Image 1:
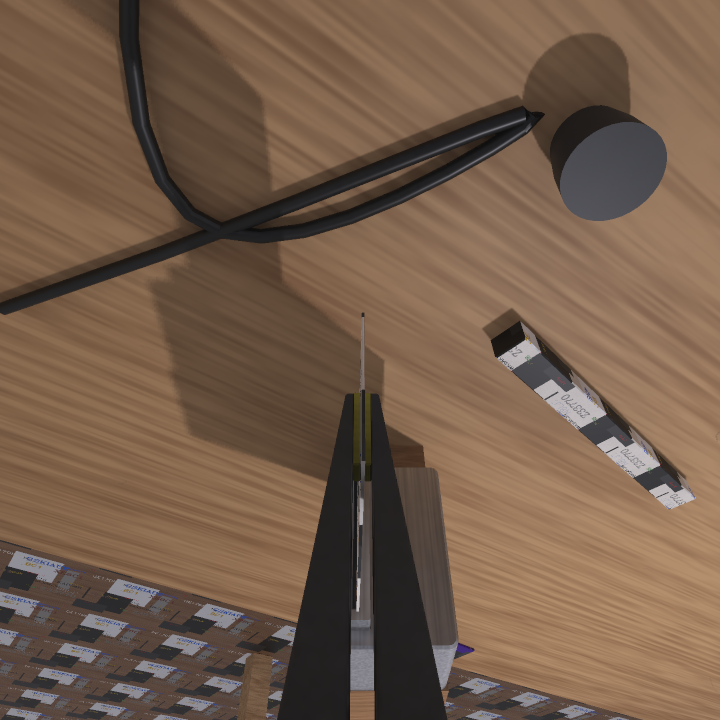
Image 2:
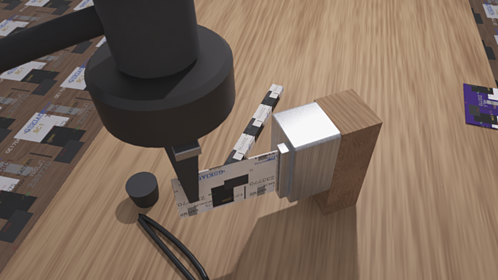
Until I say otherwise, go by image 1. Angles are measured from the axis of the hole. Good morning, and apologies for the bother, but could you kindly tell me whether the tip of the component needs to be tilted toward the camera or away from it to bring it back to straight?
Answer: Toward

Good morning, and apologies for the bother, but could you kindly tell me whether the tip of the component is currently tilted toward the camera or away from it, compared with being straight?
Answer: Away

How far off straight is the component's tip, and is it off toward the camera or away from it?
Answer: 2°, away from the camera

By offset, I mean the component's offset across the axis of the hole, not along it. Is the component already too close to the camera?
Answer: Yes

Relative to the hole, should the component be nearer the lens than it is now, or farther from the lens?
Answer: Farther

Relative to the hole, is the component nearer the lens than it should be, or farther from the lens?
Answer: Nearer

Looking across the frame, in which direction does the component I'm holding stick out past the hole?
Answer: To the right.

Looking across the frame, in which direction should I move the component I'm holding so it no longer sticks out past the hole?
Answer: To the left.

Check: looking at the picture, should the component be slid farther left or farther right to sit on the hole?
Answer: Farther left
